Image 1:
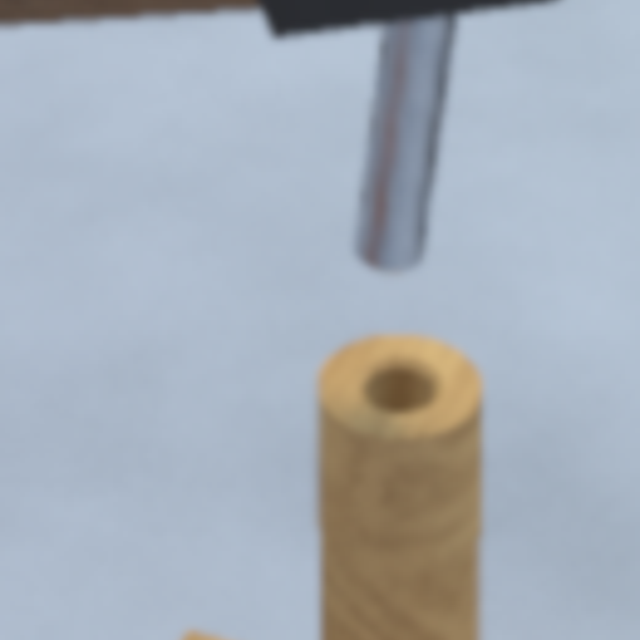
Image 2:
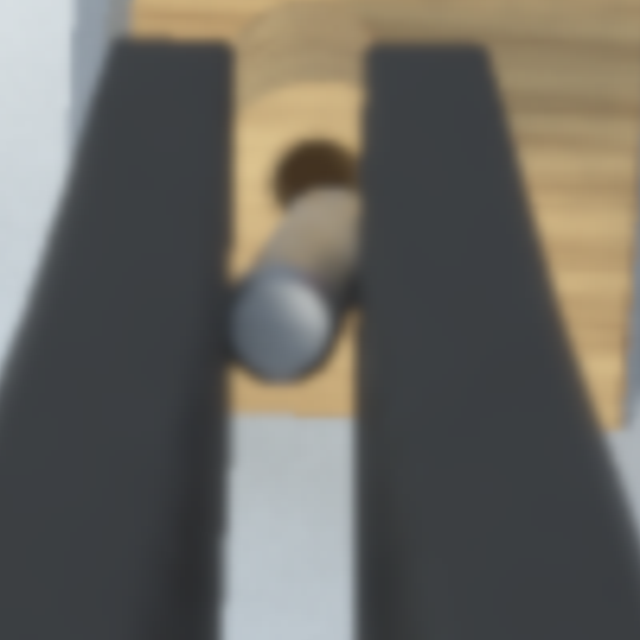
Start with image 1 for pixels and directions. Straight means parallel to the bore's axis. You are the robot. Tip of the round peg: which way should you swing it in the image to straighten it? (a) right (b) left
a
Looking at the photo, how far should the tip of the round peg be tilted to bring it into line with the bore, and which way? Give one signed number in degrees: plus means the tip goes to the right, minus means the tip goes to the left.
6.9°
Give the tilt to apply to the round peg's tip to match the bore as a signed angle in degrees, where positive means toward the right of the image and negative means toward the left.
+6.9°
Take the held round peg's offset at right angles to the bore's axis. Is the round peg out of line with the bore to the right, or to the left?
left
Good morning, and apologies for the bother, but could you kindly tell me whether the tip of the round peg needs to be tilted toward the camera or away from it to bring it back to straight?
Away
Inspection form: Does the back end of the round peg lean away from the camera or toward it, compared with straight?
The back end leans 2.1° away from the camera.
